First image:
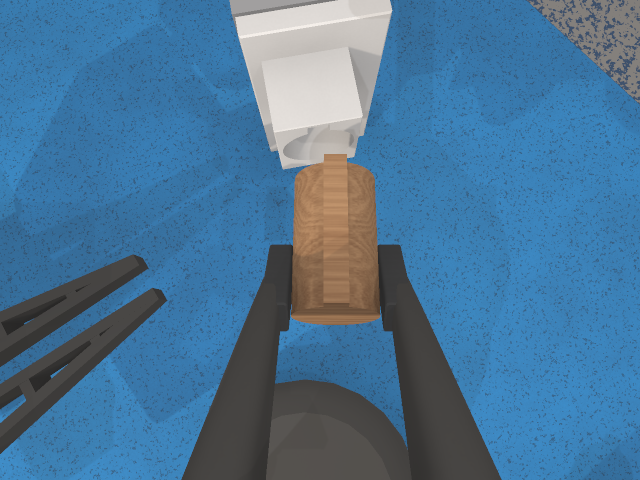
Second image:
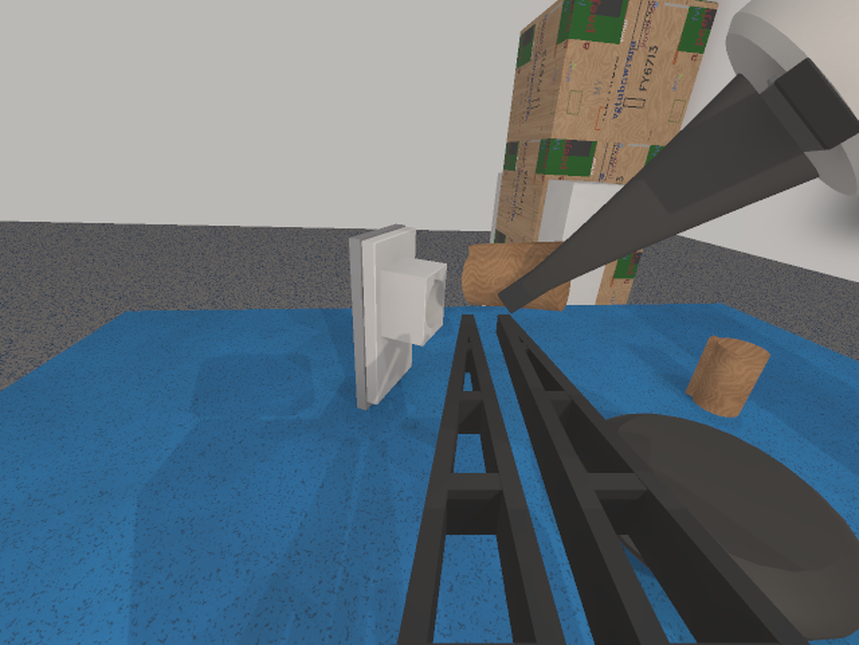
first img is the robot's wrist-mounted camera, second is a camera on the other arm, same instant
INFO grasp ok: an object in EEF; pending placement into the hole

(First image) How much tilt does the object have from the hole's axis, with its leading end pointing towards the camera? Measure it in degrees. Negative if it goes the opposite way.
-12
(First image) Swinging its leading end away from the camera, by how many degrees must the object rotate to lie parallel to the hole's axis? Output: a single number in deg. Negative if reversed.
-12
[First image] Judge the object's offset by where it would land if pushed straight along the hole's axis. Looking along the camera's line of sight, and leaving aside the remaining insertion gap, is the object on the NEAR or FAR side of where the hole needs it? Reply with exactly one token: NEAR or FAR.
NEAR
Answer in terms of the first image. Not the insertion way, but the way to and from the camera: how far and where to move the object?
18 mm farther from the camera
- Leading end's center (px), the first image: [334, 181]
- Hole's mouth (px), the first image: [318, 146]
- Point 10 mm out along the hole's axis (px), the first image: [323, 170]
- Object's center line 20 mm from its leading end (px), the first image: [335, 236]
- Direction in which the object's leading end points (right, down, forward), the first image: [0.01, -0.93, 0.36]
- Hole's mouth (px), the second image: [435, 304]
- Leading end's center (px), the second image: [474, 278]
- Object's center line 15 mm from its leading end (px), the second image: [500, 279]
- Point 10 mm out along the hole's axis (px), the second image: [451, 307]
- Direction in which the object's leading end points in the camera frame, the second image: [-0.83, -0.10, 0.55]
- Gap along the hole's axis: 21 mm
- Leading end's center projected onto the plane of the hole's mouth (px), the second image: [438, 272]
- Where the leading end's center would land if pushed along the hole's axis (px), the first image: [323, 125]
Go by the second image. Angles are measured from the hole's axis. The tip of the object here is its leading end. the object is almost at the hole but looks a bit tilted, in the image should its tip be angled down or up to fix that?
its tip should be angled up.
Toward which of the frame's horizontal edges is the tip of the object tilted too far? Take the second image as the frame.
Toward the bottom edge
